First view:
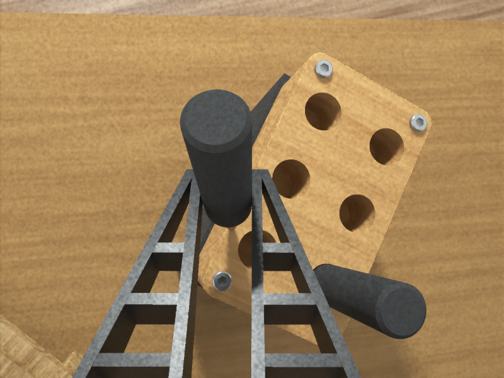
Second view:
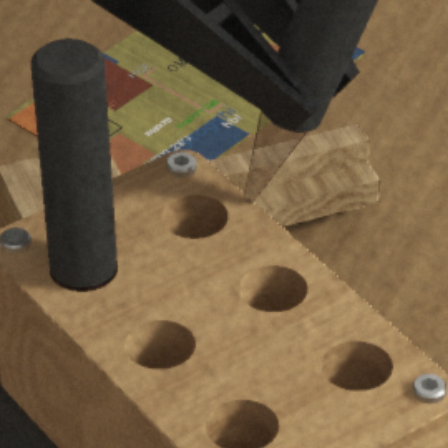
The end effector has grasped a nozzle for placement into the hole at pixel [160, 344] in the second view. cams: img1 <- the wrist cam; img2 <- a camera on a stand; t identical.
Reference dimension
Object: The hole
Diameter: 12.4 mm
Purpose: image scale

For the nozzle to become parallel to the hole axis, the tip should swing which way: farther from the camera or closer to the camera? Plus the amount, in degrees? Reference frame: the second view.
2° farther
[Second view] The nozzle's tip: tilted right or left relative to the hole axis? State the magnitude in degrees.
20° left
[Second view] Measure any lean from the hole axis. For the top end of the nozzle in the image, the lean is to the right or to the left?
right
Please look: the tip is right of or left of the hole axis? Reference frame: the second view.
Right
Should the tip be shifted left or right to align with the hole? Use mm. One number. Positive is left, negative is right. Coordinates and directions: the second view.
16
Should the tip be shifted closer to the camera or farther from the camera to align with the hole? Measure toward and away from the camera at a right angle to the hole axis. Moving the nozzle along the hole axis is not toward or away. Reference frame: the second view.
Closer
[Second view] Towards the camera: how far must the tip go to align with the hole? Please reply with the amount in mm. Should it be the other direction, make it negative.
38
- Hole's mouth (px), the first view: x=357, y=213
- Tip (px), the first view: x=231, y=227
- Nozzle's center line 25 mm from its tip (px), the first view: x=227, y=200
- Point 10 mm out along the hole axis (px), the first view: x=371, y=212
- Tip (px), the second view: x=248, y=200
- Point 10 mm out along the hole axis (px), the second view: x=158, y=302
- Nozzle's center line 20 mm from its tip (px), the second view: x=285, y=117
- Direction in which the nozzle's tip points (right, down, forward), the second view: [-0.35, 0.67, 0.65]
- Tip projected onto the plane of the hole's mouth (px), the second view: x=248, y=202
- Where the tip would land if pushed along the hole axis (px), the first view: x=231, y=227
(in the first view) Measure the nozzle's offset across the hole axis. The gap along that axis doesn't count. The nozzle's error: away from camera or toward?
Toward the camera.
